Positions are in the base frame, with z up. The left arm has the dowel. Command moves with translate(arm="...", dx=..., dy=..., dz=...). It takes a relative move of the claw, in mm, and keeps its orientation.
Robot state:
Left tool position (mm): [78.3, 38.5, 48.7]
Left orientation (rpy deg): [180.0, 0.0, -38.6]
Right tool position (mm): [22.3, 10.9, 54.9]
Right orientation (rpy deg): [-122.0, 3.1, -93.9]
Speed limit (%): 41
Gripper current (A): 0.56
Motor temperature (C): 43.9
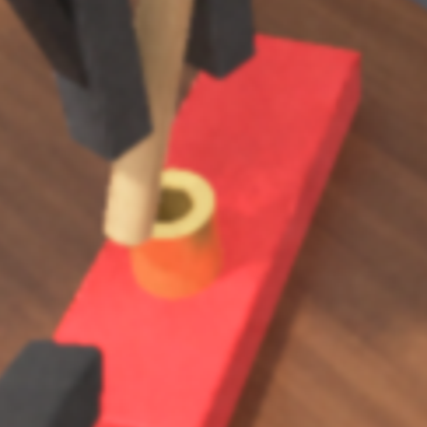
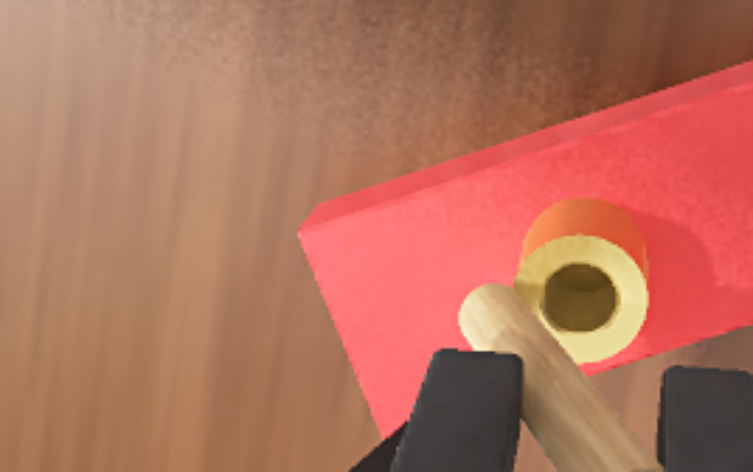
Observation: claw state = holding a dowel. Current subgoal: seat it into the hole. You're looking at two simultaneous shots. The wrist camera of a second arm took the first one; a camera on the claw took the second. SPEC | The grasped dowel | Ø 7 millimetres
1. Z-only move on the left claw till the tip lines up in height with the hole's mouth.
translate(arm="left", dx=0.0, dy=0.0, dz=-2.5)
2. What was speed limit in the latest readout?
41%
